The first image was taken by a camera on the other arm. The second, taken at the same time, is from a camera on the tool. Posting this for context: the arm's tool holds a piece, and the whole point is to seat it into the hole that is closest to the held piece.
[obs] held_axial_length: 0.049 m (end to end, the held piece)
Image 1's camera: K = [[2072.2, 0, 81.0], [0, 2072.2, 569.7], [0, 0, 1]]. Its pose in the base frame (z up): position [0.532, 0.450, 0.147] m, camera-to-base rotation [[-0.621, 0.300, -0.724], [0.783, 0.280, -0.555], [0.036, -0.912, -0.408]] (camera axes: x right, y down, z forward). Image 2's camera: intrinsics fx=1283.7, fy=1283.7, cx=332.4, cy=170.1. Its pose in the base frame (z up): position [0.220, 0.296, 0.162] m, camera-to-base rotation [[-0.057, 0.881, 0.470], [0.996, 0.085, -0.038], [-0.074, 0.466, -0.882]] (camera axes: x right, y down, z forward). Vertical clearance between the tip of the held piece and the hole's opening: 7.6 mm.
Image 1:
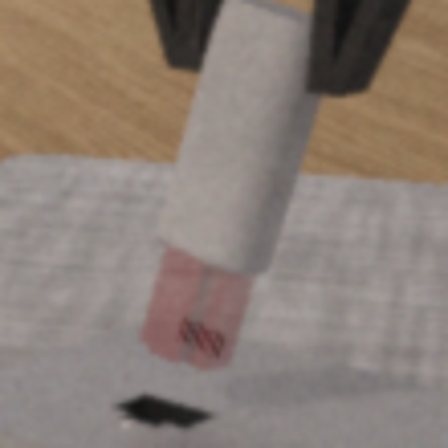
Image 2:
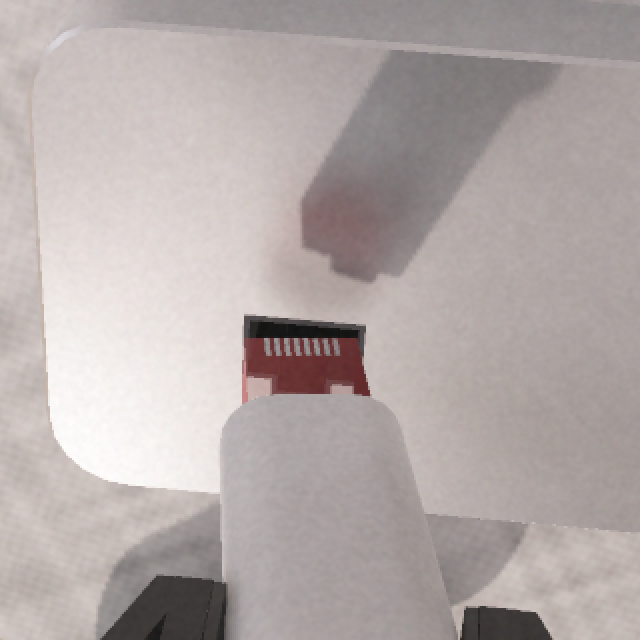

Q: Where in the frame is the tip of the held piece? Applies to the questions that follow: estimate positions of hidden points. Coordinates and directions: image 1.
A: [183, 354]
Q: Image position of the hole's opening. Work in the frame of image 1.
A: [164, 411]
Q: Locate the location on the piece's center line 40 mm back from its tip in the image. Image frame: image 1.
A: [262, 79]
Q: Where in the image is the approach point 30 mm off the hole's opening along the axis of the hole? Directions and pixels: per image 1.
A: [176, 204]
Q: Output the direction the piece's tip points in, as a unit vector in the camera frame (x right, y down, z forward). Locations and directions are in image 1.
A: [-0.25, 0.89, 0.39]
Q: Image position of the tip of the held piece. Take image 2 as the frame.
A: [298, 365]
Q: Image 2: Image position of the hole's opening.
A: [303, 351]
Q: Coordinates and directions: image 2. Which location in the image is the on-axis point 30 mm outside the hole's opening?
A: [271, 549]
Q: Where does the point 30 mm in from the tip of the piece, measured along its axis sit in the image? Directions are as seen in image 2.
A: [325, 545]
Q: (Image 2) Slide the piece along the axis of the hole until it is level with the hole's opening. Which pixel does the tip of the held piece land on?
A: [305, 322]
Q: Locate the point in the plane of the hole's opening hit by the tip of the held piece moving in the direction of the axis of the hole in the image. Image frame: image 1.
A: [180, 405]
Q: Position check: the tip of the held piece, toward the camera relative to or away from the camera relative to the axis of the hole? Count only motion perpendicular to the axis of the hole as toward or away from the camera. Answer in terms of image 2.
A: Toward
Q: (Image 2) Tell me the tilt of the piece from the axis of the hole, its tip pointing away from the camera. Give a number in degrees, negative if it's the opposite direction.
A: 9
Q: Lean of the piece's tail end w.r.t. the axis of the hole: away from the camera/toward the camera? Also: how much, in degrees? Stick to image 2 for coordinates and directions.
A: Toward, 9°
